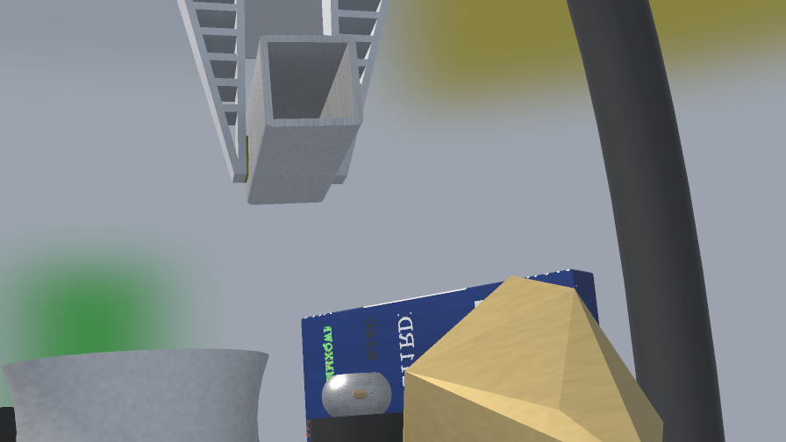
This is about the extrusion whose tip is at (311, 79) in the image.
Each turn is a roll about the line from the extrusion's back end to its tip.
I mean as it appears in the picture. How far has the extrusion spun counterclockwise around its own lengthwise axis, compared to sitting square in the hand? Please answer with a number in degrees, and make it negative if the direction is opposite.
3
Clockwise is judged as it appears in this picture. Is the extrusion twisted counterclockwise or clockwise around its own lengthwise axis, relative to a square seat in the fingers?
counterclockwise
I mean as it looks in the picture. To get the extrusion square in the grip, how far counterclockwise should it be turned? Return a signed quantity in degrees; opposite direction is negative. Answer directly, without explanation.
-3
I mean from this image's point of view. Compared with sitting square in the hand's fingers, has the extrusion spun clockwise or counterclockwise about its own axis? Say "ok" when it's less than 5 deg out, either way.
ok
